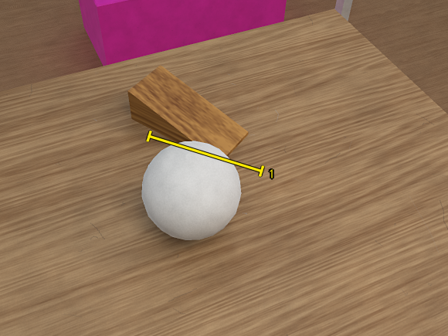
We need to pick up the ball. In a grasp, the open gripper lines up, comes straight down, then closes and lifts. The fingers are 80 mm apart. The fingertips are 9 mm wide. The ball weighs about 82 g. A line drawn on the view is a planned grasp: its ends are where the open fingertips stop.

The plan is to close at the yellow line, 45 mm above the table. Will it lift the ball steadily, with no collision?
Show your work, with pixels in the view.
Open fingertips: [149, 136] and [261, 171]
Way in: clear.
The fingers overlap it by 13 mm from their tips.
They meet a corner or a slope.
That's too steep for friction to hold.
Answer: No
